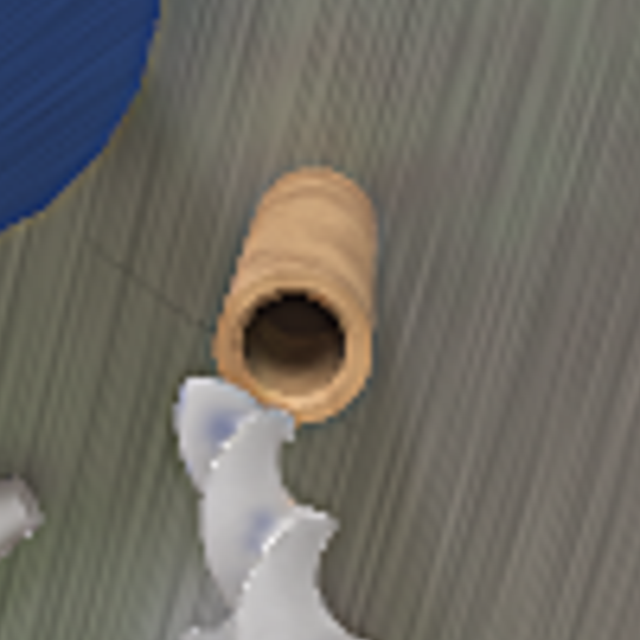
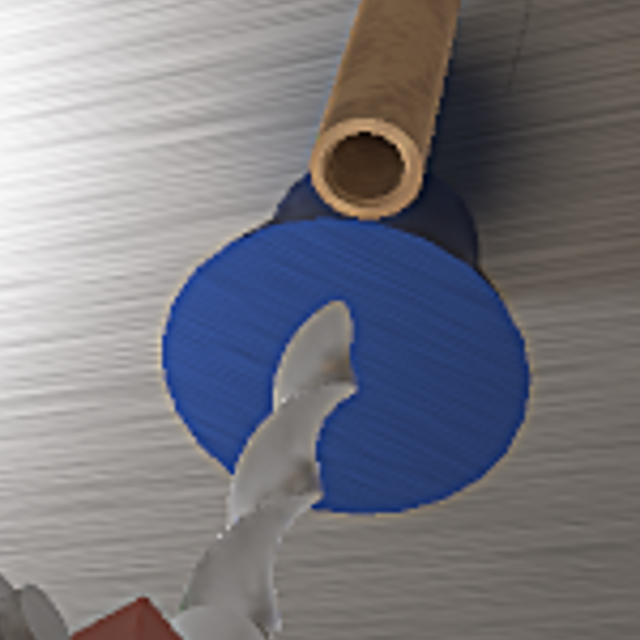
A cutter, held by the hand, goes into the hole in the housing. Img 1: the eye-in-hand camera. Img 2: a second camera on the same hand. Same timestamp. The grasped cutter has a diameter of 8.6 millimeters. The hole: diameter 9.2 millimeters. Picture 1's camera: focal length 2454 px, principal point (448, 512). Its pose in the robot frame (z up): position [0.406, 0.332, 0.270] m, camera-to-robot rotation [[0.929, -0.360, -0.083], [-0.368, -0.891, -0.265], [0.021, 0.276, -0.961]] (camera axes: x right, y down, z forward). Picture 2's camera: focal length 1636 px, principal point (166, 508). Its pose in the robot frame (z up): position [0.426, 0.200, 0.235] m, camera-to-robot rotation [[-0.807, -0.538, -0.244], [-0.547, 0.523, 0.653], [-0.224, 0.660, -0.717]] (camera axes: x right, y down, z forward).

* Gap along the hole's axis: 29 mm
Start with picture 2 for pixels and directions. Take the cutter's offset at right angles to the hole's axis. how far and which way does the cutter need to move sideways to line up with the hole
1 mm left
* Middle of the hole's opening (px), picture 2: (365, 169)
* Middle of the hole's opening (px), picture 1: (293, 348)
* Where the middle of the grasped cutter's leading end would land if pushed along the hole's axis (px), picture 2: (370, 196)
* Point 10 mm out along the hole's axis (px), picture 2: (354, 213)
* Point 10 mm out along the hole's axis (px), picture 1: (288, 373)
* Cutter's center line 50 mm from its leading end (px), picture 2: (237, 593)
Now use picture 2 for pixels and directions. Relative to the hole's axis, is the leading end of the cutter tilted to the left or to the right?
Right
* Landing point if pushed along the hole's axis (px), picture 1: (252, 332)
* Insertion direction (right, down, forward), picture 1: [-0.02, -0.28, 0.96]
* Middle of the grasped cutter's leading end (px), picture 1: (230, 412)
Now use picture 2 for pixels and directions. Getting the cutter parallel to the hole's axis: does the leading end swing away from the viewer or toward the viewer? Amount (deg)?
Toward, 10°
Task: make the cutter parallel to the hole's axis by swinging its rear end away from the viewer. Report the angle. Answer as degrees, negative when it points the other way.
+10
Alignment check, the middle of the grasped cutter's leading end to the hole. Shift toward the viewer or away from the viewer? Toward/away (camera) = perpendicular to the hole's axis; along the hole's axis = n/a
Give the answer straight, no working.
Toward
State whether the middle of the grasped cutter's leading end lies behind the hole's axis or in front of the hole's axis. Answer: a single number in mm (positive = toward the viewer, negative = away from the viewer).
-4
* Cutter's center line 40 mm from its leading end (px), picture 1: (294, 617)
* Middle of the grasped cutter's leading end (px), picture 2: (334, 336)
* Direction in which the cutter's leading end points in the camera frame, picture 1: [-0.18, -0.34, 0.92]
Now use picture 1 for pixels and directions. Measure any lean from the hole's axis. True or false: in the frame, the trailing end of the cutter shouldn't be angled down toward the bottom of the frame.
True
